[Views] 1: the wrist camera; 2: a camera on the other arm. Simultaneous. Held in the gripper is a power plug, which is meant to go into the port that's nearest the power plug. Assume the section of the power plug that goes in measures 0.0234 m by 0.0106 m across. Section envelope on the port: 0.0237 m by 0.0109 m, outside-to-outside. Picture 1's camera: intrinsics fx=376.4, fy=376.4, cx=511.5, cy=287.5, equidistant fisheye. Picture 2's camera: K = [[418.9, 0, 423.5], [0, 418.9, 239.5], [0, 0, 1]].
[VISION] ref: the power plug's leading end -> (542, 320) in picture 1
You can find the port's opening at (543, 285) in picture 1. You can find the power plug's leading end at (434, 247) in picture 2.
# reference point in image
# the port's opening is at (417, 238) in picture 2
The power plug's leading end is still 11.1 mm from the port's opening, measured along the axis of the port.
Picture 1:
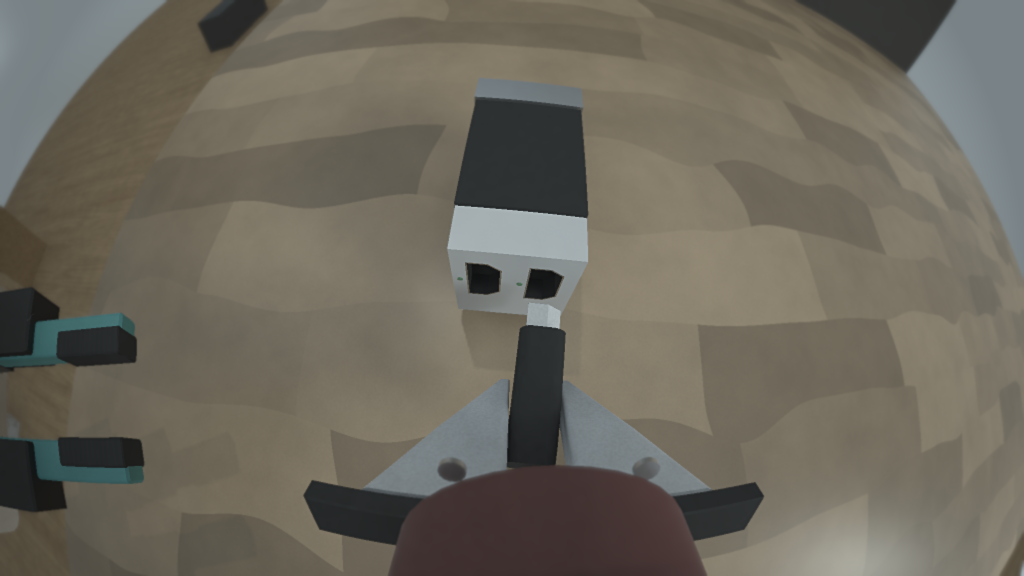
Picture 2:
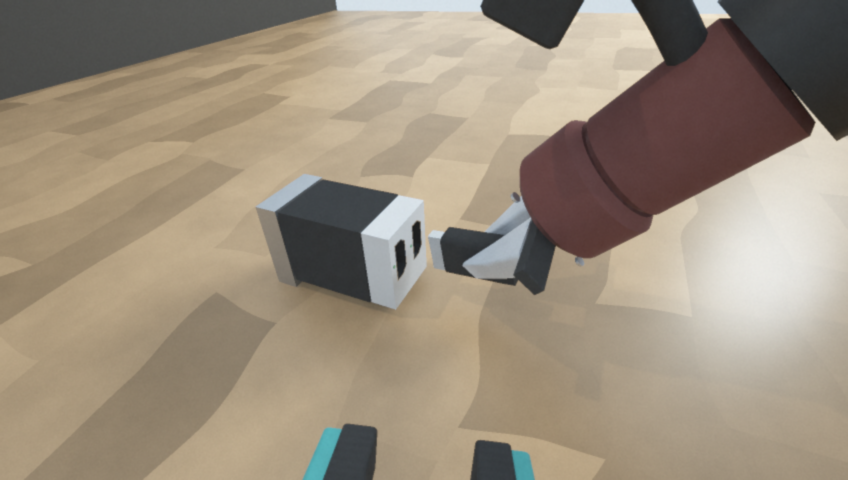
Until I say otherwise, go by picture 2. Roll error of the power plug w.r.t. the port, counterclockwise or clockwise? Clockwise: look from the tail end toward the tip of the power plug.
Counterclockwise
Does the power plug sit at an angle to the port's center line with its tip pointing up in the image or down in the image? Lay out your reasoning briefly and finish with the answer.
Tip at (434, 247)
20 mm back along its center line: (465, 252)
If it were straight, that would be at (466, 255)
The difference has a component of 1.9 px up in the image
At about 1.75 px/mm, that's 1.9 / 1.75 = 1.1 mm
Its tail end leans asin(1.1 / 20) = 3° that way, so its tip points down in the image
Answer: Down
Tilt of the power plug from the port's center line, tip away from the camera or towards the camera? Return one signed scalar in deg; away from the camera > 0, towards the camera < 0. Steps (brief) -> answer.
If it were straight, the power plug would be seen about 70° from end-on
It's seen about 64° from end-on
Its tail end leans 70 - 64 = 6° towards the camera, so its tip points away from the camera
Answer: 6
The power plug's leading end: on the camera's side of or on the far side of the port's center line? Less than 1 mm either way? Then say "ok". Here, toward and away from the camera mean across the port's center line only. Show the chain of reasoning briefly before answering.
Picture 2: tip at (434, 247), port at (417, 238)
Picture 1: tip at (542, 320), port at (543, 285)
Let g be the gap along the axis, d the offset away from picture 2's camera, and s the offset downward in picture 2
s ≈ 2.7 mm
In picture 2 it looks 11.4 mm out along the axis: 0.93 g + 0.38 d = 11.4
In picture 1 it looks 0.2 mm across the axis (right is positive): 0.7 d - 0.72 s = 0.2
Solving: g = 11.0 mm, d = 3.1 mm
Answer: Far side
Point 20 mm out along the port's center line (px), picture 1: (540, 341)
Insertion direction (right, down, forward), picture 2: [-0.91, -0.22, 0.36]
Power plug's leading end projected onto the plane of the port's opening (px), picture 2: (417, 243)
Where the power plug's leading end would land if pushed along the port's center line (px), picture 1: (543, 290)
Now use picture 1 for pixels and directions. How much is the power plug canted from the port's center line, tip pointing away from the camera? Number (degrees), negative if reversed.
7
